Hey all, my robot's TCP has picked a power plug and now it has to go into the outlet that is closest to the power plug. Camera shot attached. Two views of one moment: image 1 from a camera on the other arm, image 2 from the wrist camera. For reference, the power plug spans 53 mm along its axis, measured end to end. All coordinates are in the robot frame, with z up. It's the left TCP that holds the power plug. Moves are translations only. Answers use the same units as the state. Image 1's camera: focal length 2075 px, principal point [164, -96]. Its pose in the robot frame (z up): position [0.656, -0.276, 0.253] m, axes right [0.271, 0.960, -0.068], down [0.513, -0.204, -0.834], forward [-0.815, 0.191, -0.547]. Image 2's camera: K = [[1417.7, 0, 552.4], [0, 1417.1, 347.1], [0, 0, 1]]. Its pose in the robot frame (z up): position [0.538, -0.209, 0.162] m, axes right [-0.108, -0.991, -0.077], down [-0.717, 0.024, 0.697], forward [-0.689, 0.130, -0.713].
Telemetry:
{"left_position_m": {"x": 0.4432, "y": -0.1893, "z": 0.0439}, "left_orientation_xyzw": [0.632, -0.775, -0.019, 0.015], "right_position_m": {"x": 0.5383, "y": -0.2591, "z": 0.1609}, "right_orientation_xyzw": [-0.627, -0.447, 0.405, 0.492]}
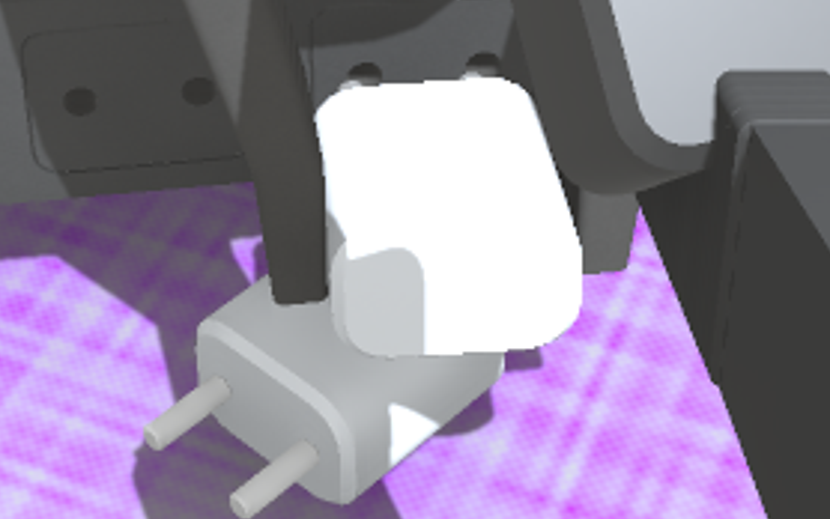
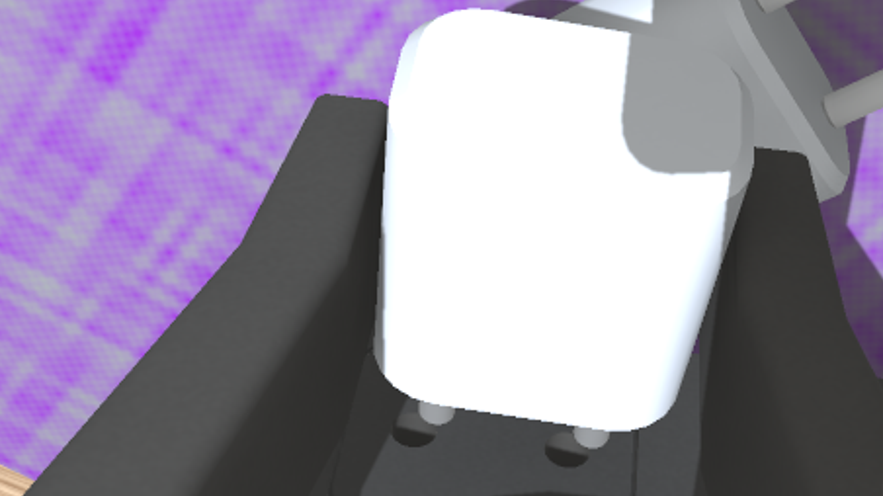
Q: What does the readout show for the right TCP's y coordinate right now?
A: -0.2591
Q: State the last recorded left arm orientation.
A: [0.632, -0.775, -0.019, 0.015]
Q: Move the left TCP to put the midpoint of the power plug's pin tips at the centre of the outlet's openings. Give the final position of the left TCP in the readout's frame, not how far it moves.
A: {"x": 0.4412, "y": -0.1862, "z": 0.0447}
